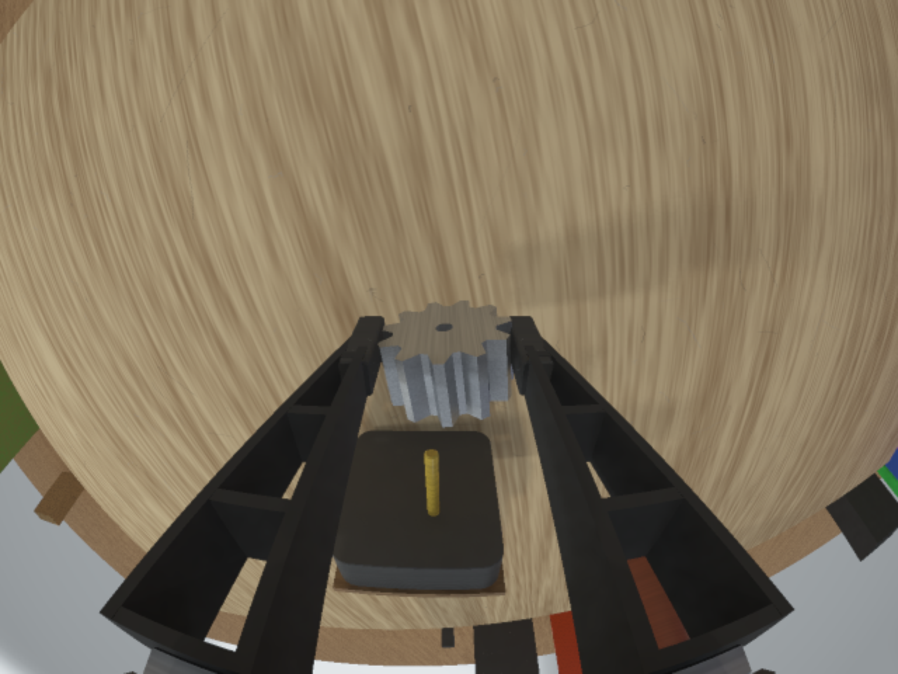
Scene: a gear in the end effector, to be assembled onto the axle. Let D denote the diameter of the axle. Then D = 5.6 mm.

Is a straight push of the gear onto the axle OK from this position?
No. Swing the gear's tail end 6° right, pivoting on its leading end. Move the gear 8.0 mm left and 7.0 mm closer to the camera. Then guide it straight on.

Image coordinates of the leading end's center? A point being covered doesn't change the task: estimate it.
[451, 385]

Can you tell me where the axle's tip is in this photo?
[431, 453]

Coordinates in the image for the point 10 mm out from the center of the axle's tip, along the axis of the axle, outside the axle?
[430, 434]

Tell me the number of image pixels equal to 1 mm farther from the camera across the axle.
1.8

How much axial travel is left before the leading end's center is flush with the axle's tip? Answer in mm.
27.7 mm

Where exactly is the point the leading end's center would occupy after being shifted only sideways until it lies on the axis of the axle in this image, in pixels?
[429, 397]

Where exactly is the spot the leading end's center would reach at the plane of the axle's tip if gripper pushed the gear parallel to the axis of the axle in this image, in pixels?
[451, 440]
